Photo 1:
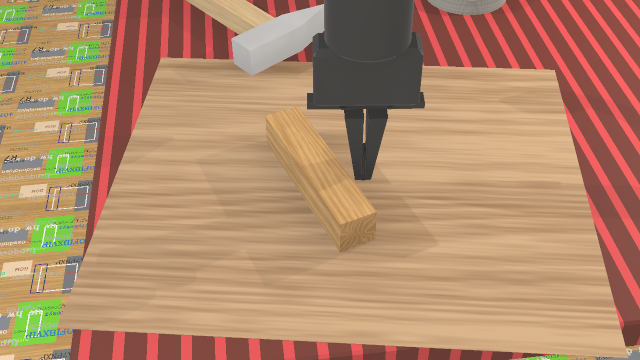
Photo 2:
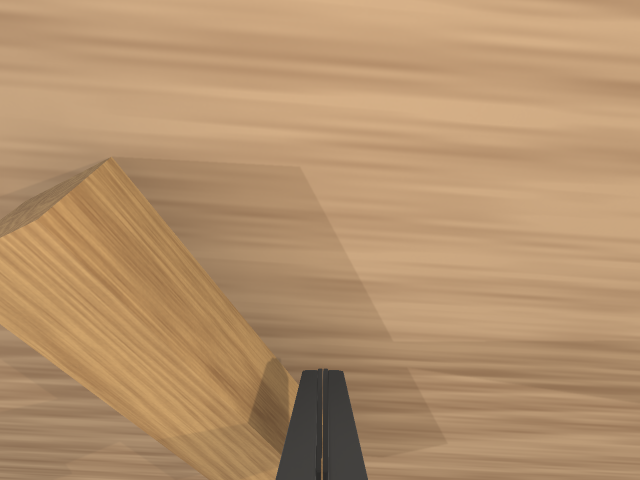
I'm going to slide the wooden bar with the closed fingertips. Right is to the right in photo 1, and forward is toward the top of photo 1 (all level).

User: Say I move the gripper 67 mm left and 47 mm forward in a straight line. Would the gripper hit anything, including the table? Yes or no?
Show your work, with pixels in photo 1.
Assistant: Path of the gripper's tip: (362, 176) to (281, 139)
Height above the table: 12 mm to 12 mm
After 15 mm, a finger hits the wooden bar at (337, 159).
Answer: Yes
